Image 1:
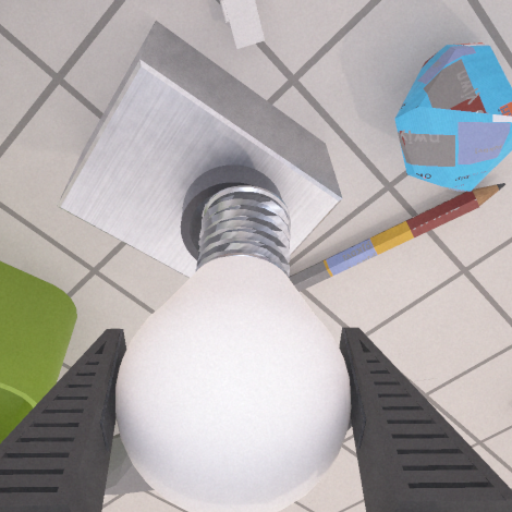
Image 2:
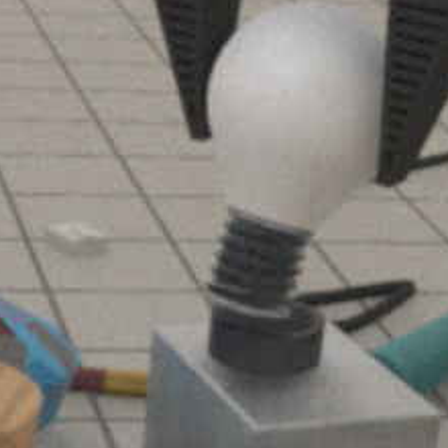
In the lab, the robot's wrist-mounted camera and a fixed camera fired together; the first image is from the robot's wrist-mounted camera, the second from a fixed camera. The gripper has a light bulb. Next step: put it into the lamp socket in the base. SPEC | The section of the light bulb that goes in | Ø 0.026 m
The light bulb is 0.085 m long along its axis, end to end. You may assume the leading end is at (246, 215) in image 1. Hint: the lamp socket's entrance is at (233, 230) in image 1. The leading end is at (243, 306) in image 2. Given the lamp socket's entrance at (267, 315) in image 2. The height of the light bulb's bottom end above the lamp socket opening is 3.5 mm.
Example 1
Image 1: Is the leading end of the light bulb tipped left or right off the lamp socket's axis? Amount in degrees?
right, 5°
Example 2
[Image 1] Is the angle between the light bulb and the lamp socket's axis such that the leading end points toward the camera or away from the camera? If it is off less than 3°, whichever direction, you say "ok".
toward
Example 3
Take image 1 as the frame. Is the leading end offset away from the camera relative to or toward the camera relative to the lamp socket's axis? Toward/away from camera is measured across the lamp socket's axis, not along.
toward
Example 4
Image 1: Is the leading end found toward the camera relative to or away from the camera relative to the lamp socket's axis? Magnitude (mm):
toward, 6.9 mm
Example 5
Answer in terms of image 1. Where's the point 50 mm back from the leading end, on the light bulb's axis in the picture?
(235, 366)
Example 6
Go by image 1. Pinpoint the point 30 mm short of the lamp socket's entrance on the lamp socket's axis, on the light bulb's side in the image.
(233, 290)
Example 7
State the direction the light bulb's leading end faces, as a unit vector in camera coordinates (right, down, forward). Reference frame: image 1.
[0.06, -0.83, 0.56]
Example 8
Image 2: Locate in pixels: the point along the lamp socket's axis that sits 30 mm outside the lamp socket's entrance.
(279, 212)
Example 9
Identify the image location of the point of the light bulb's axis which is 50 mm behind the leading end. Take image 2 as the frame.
(298, 131)
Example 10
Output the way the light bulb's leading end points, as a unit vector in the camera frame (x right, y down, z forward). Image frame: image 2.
[-0.28, 0.94, 0.19]
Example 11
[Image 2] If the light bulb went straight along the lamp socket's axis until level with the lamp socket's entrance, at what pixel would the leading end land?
(242, 318)
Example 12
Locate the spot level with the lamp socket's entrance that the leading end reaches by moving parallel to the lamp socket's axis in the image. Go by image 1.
(246, 209)
